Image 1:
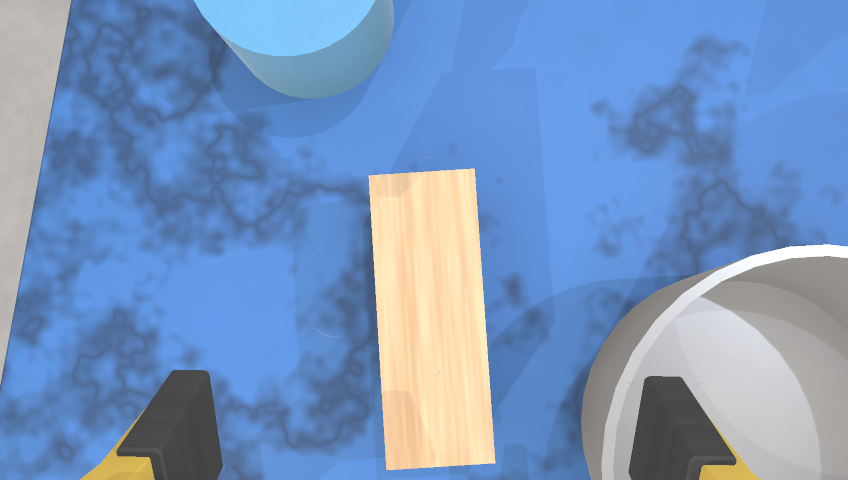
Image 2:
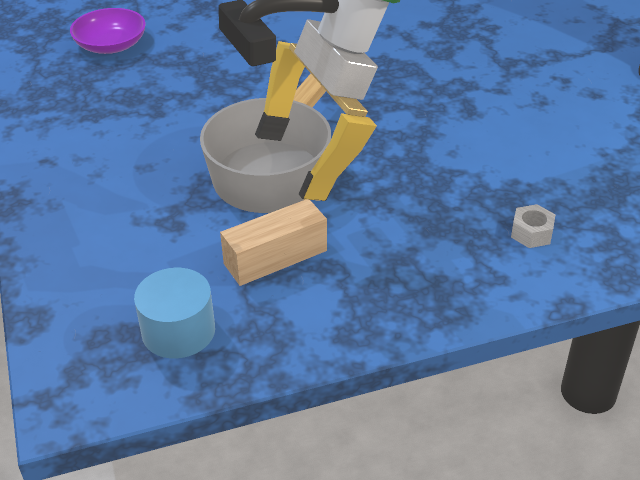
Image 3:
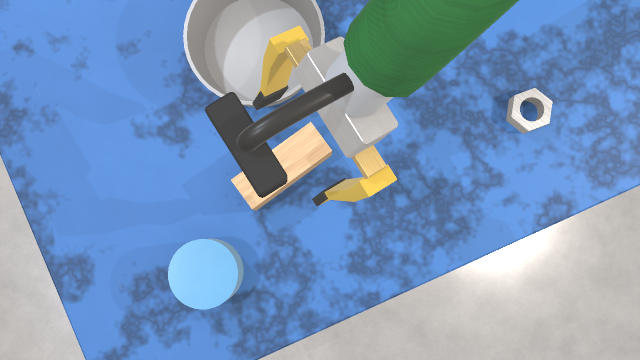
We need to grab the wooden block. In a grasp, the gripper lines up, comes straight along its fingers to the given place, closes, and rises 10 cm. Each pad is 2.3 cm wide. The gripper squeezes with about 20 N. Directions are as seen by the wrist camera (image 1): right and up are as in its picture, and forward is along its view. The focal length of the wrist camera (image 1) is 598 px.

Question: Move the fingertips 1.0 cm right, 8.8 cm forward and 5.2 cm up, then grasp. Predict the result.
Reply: It's held firmly, and lifts cleanly.

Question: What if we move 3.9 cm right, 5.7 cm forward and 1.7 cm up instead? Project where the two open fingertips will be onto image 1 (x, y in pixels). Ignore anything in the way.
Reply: [405, 311] and [695, 314]

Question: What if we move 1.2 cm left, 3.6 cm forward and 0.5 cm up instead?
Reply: [220, 363] and [547, 367]

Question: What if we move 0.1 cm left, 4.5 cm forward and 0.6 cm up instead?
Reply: [266, 352] and [576, 356]

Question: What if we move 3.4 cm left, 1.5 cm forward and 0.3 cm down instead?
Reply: [95, 415] and [469, 420]
